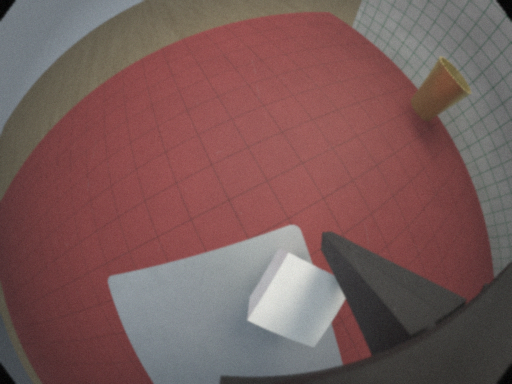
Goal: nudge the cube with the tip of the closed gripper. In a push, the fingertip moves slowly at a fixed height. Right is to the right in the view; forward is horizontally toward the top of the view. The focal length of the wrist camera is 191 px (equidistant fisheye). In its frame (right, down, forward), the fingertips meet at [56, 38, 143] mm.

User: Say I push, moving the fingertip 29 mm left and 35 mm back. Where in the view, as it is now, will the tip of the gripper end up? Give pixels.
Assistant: [289, 284]

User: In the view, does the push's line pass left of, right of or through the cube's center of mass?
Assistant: Left of it

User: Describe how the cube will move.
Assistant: It slides, and turns counterclockwise by about 15° (seen from above).
